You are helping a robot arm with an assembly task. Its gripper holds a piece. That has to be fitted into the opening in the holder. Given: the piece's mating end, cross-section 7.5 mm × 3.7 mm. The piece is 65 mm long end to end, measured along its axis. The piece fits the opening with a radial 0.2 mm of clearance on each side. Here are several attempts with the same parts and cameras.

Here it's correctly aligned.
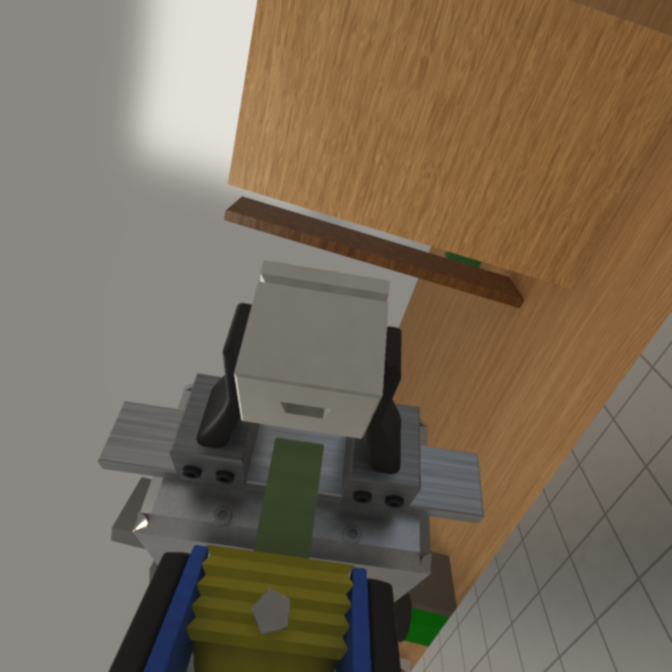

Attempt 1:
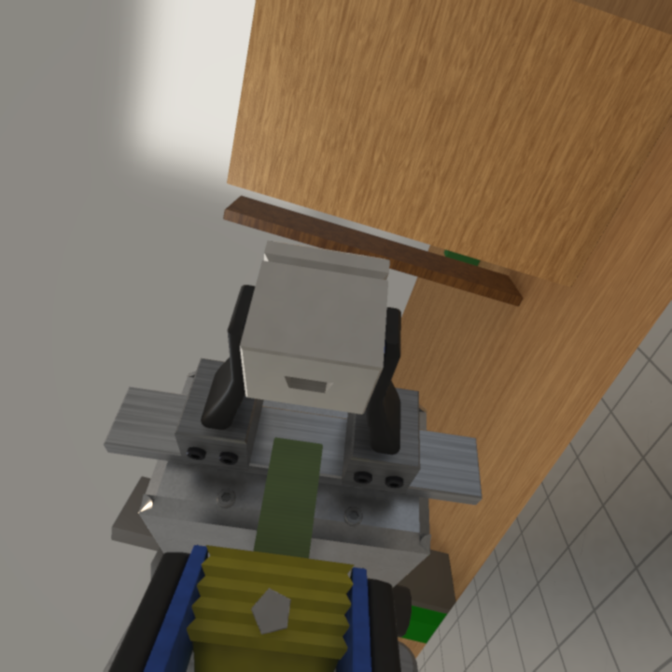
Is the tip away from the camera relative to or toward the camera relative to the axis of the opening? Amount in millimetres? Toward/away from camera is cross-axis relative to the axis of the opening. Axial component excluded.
0.1 mm toward
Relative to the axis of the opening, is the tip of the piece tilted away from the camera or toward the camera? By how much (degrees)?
0°
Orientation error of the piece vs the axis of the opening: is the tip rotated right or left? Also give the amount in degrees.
0°
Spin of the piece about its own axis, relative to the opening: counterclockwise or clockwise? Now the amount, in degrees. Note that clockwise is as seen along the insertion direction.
0°
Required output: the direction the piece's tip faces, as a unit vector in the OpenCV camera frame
[0.11, -0.84, 0.54]

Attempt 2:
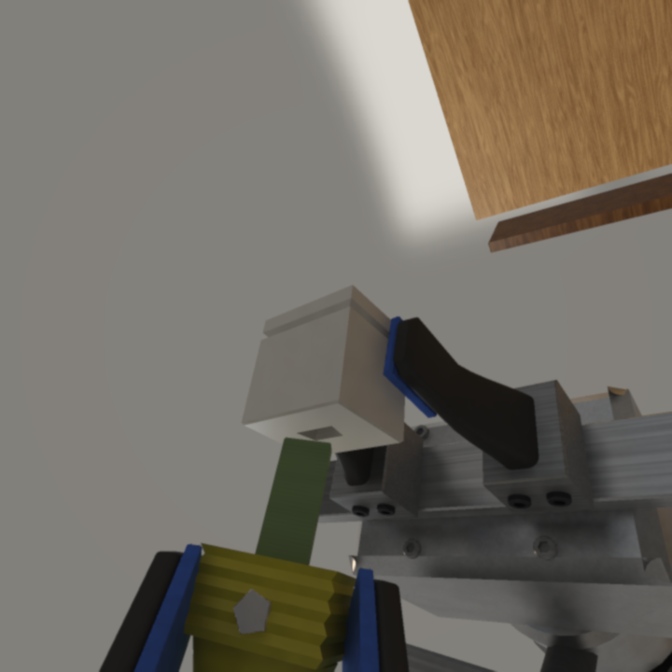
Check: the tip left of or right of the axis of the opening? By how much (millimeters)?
1.4 mm left
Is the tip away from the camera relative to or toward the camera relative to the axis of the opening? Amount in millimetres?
8.2 mm toward
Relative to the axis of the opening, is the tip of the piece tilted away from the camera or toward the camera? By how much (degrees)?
4° toward
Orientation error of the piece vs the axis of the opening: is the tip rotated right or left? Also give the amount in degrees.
4° right
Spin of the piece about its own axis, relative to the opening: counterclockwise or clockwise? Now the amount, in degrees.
26° clockwise
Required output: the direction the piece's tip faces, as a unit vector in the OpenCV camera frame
[0.19, -0.86, 0.47]

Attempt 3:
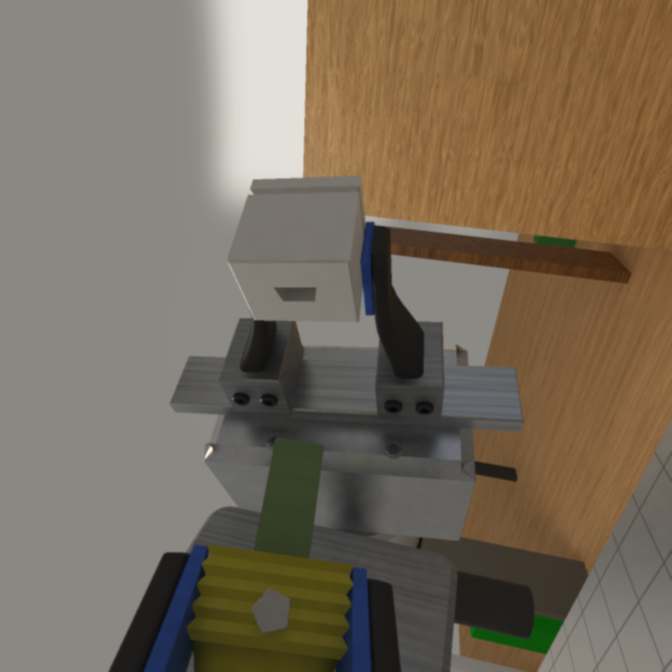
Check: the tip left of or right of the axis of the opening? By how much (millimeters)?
5.0 mm right
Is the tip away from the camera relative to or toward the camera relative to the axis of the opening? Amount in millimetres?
0.2 mm away
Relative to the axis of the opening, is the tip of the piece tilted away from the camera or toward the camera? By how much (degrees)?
0°
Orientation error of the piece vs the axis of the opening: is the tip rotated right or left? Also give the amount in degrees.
0°
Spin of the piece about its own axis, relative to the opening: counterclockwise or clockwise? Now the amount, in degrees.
14° clockwise
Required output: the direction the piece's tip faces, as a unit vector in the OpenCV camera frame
[0.11, -0.83, 0.54]

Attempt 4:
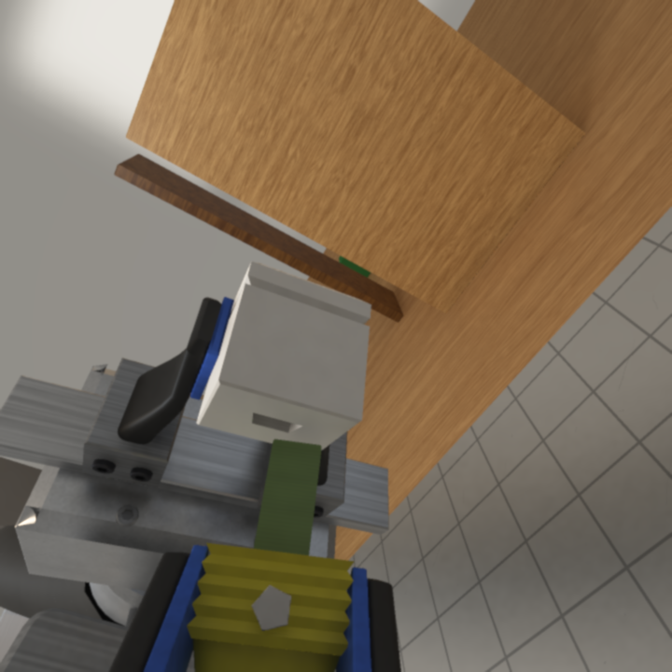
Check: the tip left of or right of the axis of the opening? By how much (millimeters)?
4.1 mm right
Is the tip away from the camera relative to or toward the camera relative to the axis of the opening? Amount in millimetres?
1.0 mm away
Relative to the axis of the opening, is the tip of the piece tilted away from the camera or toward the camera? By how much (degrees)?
1° away
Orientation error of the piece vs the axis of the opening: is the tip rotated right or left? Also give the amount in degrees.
0°
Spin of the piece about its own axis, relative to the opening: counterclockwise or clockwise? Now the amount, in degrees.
17° counterclockwise
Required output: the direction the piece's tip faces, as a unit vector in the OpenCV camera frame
[0.09, -0.81, 0.57]

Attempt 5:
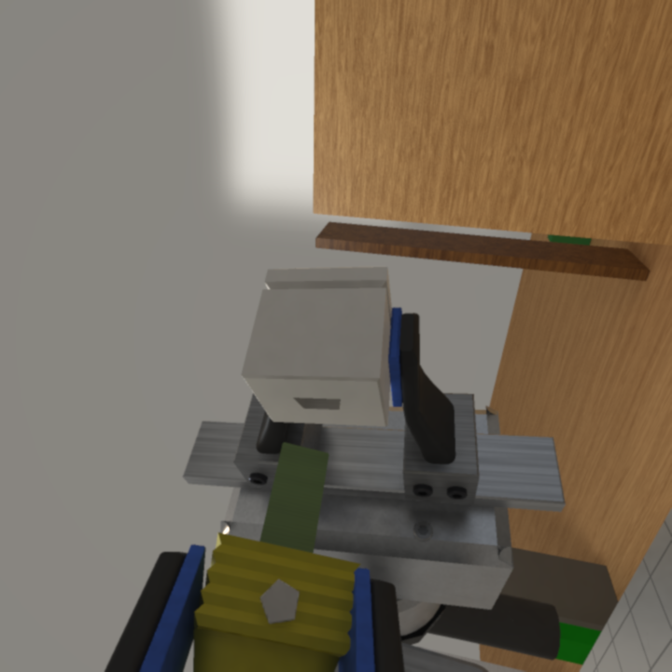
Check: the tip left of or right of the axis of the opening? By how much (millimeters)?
1.3 mm left
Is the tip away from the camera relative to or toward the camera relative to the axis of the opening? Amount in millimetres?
0.8 mm away
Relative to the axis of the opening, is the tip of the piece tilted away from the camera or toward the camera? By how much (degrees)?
8° away
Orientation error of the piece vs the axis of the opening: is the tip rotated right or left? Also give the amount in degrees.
2° right
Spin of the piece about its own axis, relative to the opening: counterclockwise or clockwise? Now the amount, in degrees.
22° clockwise
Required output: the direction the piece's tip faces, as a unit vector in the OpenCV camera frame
[0.14, -0.75, 0.65]

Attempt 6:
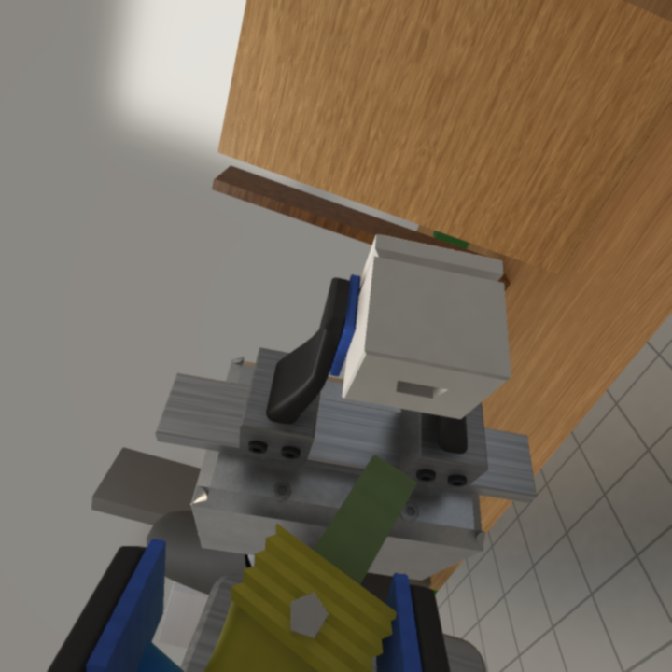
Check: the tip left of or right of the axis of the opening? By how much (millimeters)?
3.2 mm left
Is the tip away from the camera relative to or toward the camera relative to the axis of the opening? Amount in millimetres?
2.8 mm away
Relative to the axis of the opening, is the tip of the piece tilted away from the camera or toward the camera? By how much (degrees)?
6° away
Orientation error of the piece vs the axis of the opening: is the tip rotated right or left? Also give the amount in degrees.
26° right
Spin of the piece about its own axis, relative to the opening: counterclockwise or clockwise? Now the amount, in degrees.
7° counterclockwise
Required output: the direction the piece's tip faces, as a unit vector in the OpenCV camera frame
[0.55, -0.70, 0.46]

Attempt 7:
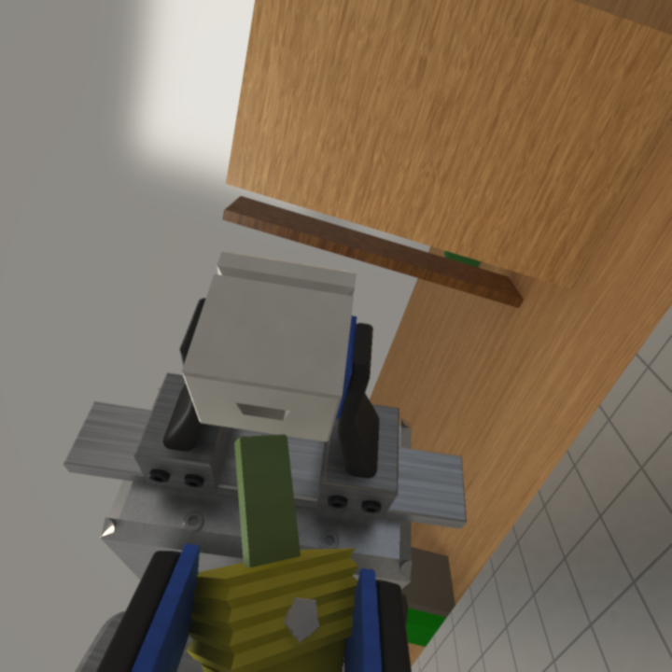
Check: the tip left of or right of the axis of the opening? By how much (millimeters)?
0.1 mm right
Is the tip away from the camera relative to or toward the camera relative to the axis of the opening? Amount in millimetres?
0.1 mm toward
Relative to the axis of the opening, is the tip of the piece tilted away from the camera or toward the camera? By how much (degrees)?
10° toward
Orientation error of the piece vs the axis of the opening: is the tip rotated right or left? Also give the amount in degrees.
17° left
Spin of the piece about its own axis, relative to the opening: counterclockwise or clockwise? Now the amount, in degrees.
28° clockwise
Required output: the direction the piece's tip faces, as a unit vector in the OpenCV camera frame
[-0.15, -0.93, 0.33]
